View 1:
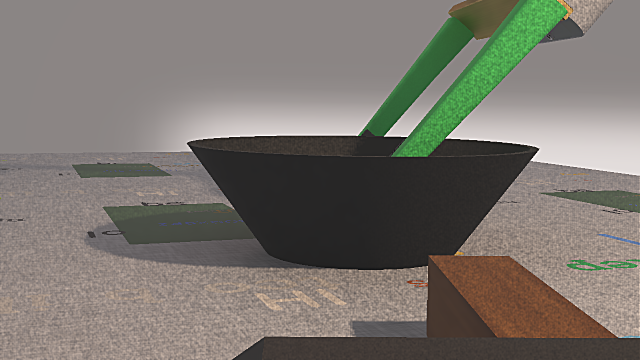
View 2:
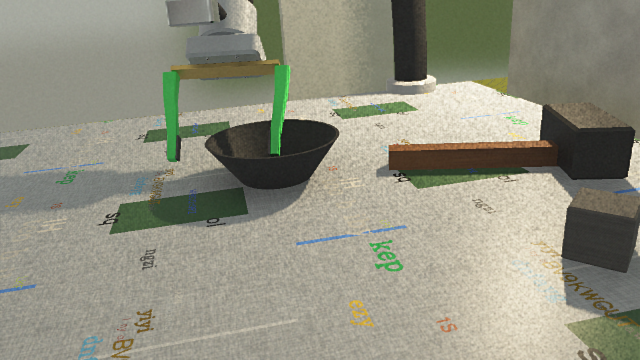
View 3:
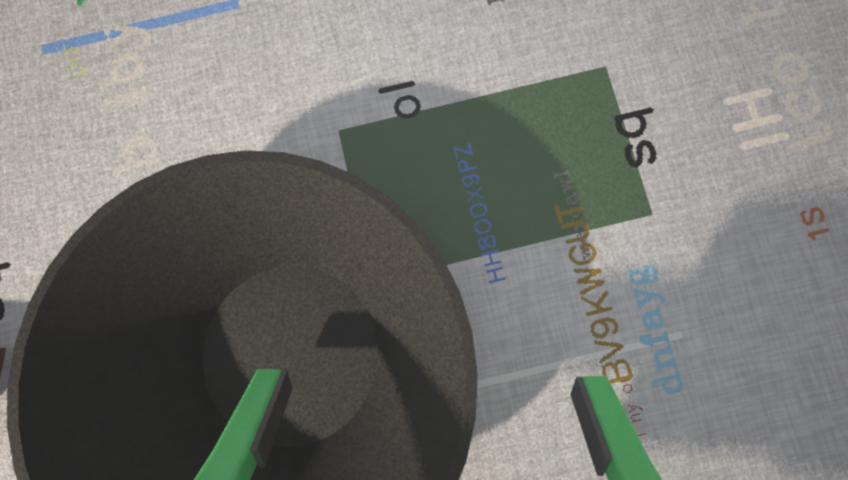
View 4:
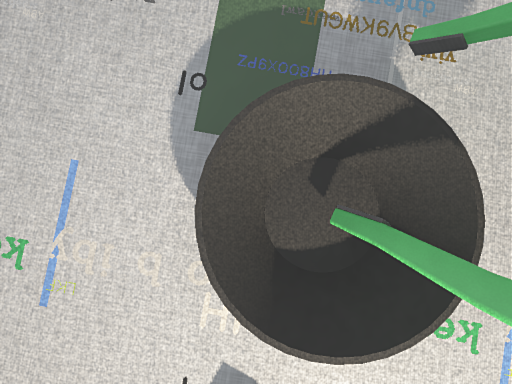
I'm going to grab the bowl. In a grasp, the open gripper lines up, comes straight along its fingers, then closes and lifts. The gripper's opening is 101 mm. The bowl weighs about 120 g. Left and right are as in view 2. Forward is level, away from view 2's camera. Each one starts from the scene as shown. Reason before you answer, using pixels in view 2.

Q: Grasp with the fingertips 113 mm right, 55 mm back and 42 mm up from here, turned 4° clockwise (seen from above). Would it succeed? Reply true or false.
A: Open fingertips: (272, 130) and (375, 127)
Their height above the table: 64 mm
Way in: clear.
Between the pads: nothing. They close 21 mm short of it.
Answer: false

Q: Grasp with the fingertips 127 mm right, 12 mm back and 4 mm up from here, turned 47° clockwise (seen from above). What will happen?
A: Open fingertips: (308, 142) and (372, 160)
Their height above the table: 26 mm
Way in: a finger hits the bowl at (320, 121).
Answer: A finger hits the bowl on the way in.

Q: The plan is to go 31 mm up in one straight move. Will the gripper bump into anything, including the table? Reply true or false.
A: Path of the gripper's tip: (223, 157) to (219, 131)
Height above the table: 22 mm to 53 mm
Nothing is in the way.
Answer: false
